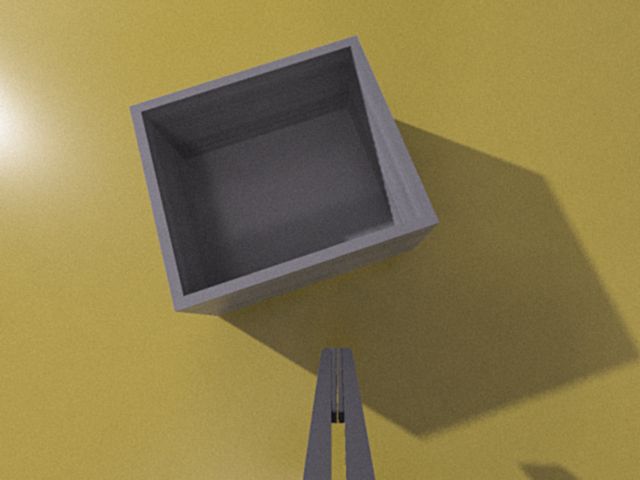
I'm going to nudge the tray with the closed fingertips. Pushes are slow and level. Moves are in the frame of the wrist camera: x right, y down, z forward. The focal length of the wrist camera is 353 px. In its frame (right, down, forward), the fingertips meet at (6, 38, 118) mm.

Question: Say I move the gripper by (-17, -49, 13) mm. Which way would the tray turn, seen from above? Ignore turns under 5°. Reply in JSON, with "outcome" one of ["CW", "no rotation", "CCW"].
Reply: {"outcome": "no rotation"}

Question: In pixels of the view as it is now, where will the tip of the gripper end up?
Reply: (289, 209)

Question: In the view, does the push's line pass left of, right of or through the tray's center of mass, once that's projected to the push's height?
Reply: Through it
